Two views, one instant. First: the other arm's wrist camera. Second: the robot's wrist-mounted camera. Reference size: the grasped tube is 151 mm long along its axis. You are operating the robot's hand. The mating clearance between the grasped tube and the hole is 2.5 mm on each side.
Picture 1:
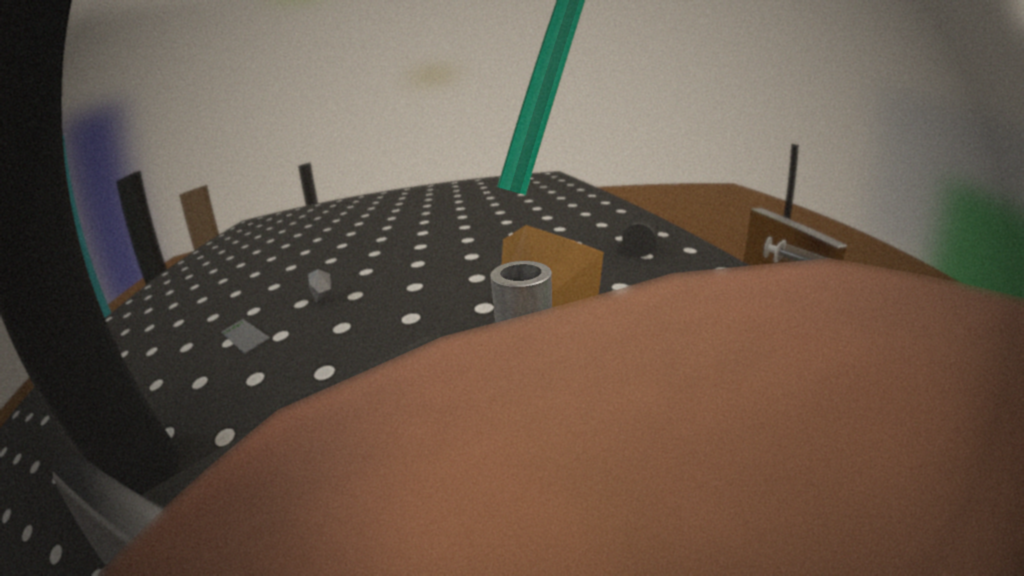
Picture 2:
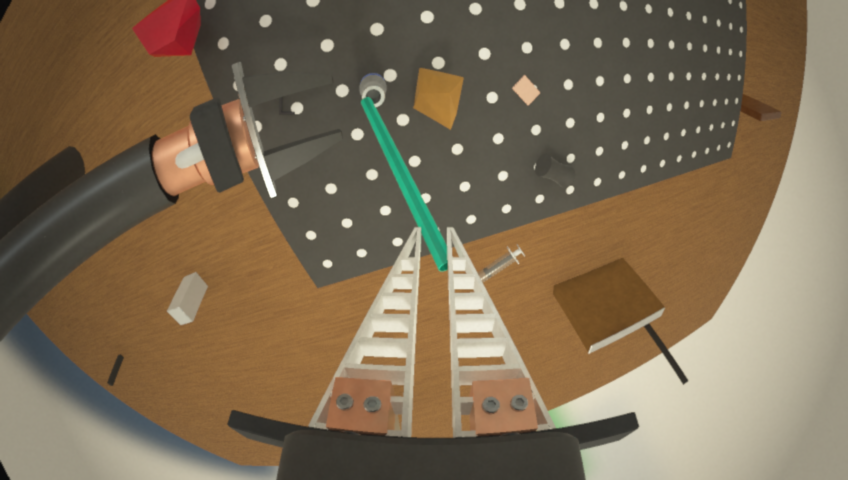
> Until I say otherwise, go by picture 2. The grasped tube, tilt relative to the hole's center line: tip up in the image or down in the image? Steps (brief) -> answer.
Tip at (366, 101)
50 mm back along its center line: (383, 136)
If it were straight, that would be at (365, 115)
The difference has a component of 24.9 px down in the image
At about 1.49 px/mm, that's 24.9 / 1.49 = 16.7 mm
Its tail end leans asin(16.7 / 50) = 20° that way, so its tip points up in the image
Answer: up
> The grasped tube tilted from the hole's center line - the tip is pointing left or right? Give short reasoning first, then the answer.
Tip at (366, 101)
50 mm back along its center line: (383, 136)
If it were straight, that would be at (365, 115)
The difference has a component of 16.4 px right
At about 1.57 px/mm, that's 16.4 / 1.57 = 10.4 mm
Its tail end leans asin(10.4 / 50) = 12° that way, so its tip points left
Answer: left
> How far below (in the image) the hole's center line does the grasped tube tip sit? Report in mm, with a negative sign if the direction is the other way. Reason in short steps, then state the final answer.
Tip at (366, 101), hole at (373, 96)
Gap along the axis ≈ 27.9 mm
Pushed straight in, it lands at (366, 96)
Its miss has a component of 1.2 px up in the image
Scale that way ≈ 1.11 px/mm
Offset = 1.2 / 1.11 = 1.1 mm
Answer: -1.1
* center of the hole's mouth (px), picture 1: (520, 272)
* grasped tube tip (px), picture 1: (511, 191)
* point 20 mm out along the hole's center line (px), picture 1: (517, 212)
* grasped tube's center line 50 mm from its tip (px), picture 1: (558, 37)
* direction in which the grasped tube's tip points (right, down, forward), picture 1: [-0.28, 0.93, 0.24]
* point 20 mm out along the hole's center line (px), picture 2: (373, 100)
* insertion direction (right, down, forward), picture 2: [-0.20, -0.59, 0.78]
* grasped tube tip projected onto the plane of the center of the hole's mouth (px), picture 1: (517, 279)
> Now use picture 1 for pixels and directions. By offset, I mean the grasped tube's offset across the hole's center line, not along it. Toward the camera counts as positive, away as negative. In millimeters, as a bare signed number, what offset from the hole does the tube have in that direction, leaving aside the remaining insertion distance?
5.4
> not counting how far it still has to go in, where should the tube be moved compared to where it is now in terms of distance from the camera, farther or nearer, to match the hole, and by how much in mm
farther, 5.4 mm
